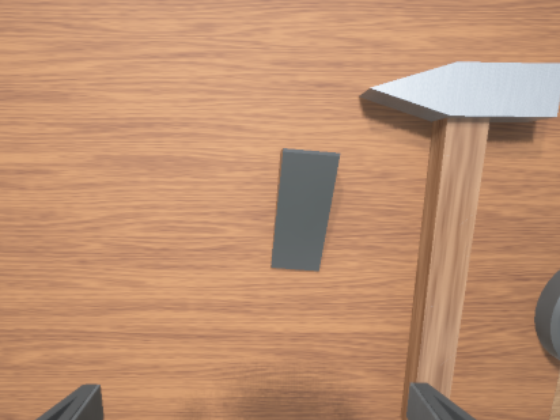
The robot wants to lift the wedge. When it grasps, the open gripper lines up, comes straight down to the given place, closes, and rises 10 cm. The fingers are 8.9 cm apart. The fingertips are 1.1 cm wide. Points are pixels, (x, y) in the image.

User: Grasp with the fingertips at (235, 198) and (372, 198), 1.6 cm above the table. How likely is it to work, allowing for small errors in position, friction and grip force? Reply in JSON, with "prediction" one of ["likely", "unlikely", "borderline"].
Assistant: {"prediction": "likely"}
